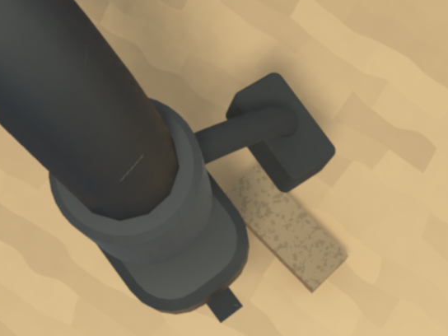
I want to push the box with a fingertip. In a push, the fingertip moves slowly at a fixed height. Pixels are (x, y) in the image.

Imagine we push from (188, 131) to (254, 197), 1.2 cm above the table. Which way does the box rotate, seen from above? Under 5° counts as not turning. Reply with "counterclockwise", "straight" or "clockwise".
straight
